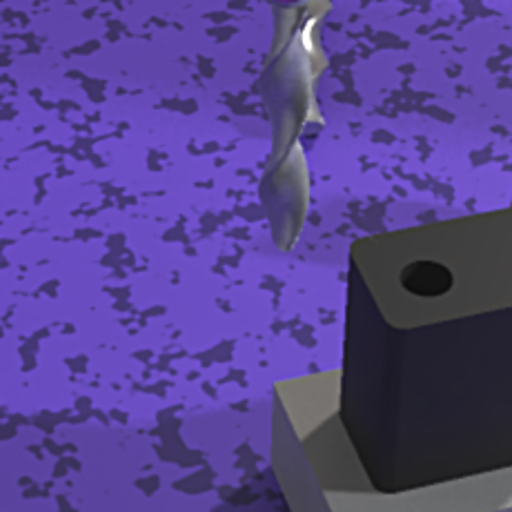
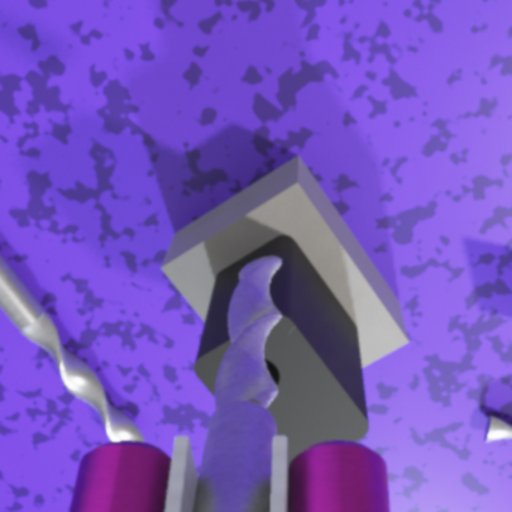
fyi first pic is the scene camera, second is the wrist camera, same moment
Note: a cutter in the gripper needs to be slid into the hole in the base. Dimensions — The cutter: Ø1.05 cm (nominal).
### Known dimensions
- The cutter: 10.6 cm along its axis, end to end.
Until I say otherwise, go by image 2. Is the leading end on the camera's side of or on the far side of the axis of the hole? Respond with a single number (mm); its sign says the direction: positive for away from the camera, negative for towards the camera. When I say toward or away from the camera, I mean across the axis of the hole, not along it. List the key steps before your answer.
Image 2: leading end at (260, 268), hole at (257, 376)
Image 1: leading end at (282, 234), hole at (426, 278)
Let g be the gap along the axis, d the offset away from image 2's camera, and s the offset to the right in image 2
s ≈ -2.3 mm
In image 2 it looks -23.6 mm out along the axis: 0.55 g + 0.83 d + 0.01 s = -23.6
In image 1 it looks 6.0 mm out along the axis: 0.74 g - 0.18 d + 0.65 s = 6.0
Solving: g = 2.8 mm, d = -30.2 mm
=> -30.2
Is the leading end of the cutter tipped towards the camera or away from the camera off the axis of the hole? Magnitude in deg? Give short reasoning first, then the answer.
If it were straight, the cutter would be seen about 26° from end-on
It's seen about 24° from end-on
Its rear end leans 26 - 24 = 2° towards the camera, so its leading end points away from the camera
=> away, 2°
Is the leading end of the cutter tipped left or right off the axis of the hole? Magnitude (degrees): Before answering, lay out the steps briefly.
Leading end at (260, 268)
50 mm back along its center line: (246, 395)
If it were straight, that would be at (243, 400)
The difference has a component of 2.2 px right
At about 6.15 px/mm, that's 2.2 / 6.15 = 0.4 mm
Its rear end leans asin(0.4 / 50) = 0° that way
=> 0°
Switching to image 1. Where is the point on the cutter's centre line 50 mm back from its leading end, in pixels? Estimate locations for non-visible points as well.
(285, 32)
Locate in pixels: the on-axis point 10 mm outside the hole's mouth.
(430, 241)
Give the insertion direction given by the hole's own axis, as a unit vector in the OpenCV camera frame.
[-0.02, 0.75, 0.66]
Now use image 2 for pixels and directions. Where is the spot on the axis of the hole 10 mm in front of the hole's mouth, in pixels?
(255, 401)
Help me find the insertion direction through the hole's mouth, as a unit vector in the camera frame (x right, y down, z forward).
[0.00, -0.40, 0.92]
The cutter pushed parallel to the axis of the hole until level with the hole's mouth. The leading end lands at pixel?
(260, 263)
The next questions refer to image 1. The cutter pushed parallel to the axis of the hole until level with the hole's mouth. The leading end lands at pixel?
(282, 244)
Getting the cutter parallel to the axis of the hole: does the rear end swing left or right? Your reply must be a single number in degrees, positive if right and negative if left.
+1
